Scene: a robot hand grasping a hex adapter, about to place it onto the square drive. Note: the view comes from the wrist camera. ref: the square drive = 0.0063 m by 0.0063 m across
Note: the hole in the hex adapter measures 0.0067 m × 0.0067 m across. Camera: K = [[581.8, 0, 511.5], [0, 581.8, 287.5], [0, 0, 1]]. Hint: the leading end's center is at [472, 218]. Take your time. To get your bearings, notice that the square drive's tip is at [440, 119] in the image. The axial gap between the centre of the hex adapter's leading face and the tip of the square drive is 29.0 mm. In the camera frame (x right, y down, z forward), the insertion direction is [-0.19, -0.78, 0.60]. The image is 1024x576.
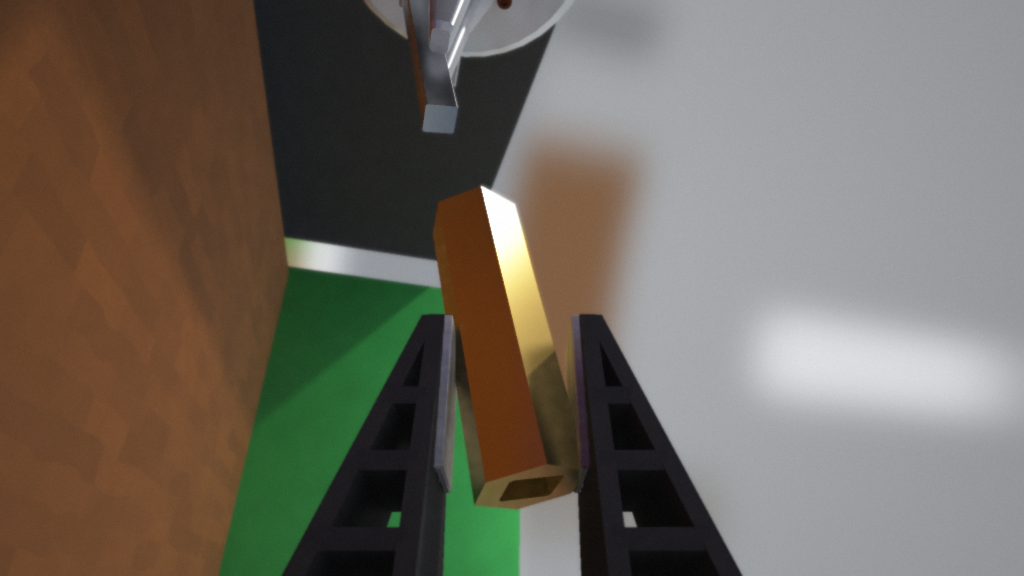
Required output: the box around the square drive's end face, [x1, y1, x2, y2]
[422, 104, 458, 133]
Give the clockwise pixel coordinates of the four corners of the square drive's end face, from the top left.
[425, 104], [458, 106], [453, 133], [422, 131]
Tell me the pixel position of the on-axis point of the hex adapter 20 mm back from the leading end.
[493, 314]
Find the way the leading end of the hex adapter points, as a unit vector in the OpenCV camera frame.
[-0.19, -0.78, 0.60]
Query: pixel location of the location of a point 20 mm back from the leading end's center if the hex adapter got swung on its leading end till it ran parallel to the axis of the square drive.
[493, 314]
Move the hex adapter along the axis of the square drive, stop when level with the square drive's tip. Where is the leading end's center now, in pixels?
[450, 114]
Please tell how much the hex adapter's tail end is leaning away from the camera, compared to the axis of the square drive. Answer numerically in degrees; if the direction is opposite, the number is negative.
0
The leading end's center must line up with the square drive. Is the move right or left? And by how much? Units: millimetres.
2 mm left
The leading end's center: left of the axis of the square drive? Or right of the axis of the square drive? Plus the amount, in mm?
2 mm right
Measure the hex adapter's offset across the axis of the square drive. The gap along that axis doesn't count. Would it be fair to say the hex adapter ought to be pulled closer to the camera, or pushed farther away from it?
pushed
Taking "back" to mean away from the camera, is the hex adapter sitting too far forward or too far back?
too far forward
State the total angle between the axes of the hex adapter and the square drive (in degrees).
0
